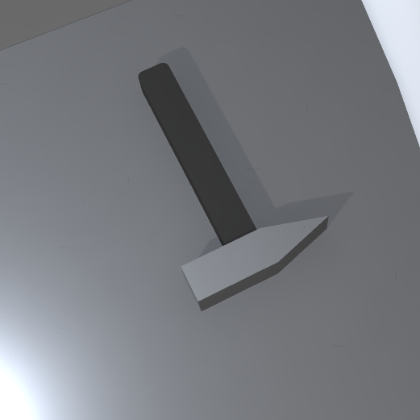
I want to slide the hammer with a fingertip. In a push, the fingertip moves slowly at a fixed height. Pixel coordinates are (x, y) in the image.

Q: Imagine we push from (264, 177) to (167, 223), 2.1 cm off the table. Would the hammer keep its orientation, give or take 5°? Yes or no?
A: No

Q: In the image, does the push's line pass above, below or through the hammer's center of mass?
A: Above it

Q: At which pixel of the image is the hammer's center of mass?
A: (242, 252)

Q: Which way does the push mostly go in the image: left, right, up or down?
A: left
